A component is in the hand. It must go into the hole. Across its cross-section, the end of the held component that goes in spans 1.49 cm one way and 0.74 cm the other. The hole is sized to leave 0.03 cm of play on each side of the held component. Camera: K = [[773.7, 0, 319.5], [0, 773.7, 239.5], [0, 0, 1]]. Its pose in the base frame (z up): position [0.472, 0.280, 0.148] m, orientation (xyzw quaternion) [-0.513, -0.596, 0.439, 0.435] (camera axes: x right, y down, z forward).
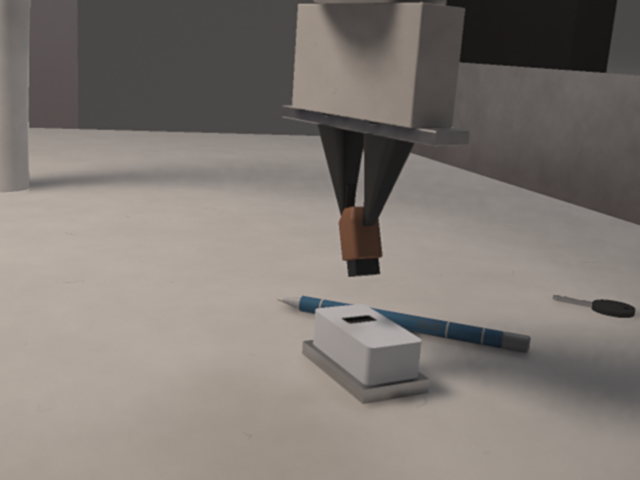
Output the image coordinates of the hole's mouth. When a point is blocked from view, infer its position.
[359, 319]

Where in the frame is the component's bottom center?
[364, 275]

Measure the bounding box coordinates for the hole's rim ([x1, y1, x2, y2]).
[341, 315, 377, 323]

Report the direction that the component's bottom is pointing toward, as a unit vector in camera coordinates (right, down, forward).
[0.10, 0.99, -0.08]

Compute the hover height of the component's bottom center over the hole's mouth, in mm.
22.0

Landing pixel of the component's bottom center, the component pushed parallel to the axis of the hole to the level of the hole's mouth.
[360, 319]

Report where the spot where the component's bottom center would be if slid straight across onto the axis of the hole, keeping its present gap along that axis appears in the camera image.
[362, 275]

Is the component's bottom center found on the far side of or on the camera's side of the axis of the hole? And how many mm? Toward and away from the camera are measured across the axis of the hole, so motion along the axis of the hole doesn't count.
0.5 mm to the camera's side

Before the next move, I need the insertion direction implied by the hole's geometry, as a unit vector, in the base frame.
[0.00, 0.00, -1.00]

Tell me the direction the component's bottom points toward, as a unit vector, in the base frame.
[0.30, 0.19, -0.93]

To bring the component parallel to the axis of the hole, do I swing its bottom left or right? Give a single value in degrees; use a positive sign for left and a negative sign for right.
11

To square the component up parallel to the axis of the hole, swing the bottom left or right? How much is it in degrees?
11 degrees left

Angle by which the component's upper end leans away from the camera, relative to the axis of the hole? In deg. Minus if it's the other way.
18
